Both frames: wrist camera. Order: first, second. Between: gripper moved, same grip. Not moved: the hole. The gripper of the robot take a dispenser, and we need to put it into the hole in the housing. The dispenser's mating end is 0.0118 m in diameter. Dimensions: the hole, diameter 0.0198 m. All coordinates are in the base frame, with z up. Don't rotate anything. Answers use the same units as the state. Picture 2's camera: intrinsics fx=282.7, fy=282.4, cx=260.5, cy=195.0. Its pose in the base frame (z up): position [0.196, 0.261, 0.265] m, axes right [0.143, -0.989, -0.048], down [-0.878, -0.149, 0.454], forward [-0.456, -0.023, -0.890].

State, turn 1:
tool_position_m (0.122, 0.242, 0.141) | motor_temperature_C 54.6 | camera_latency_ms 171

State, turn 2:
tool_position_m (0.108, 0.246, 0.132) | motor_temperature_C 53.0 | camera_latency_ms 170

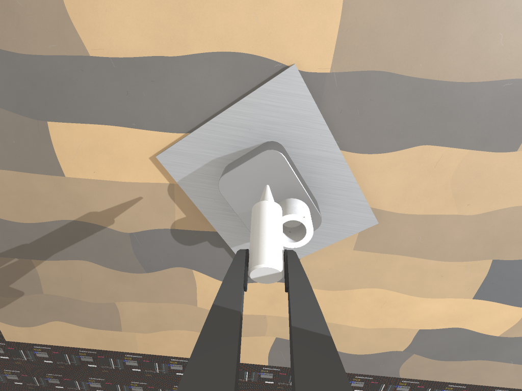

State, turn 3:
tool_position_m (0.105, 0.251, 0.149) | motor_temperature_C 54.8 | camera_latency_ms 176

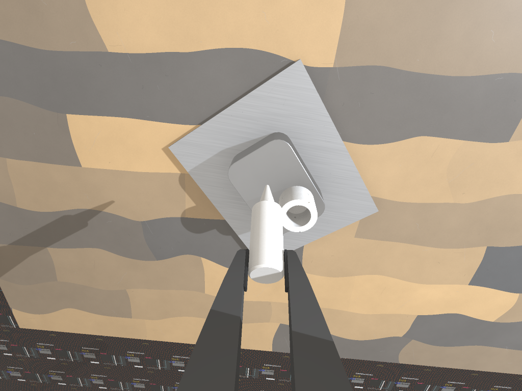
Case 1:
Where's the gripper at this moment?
(0.105, 0.251, 0.149)
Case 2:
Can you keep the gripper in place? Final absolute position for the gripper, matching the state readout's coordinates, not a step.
(0.105, 0.251, 0.149)
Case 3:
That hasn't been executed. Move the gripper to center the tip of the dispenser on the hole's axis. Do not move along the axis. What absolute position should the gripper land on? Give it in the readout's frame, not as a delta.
(0.071, 0.222, 0.149)
